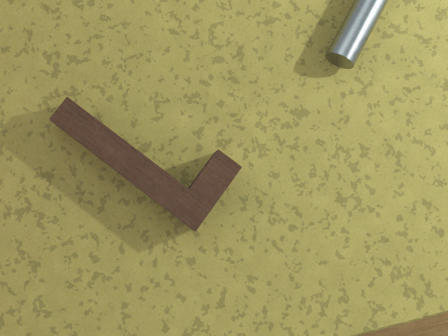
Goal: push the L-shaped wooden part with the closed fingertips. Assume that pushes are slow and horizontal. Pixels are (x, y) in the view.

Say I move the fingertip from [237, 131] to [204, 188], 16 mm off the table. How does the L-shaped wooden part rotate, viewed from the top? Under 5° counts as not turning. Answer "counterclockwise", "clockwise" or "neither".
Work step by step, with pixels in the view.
In the view, it goes mostly down.
The center of mass is at [147, 167].
The push's line passes right of the center of mass.
Pushing down, right of the center of mass, turns it clockwise.
Answer: clockwise
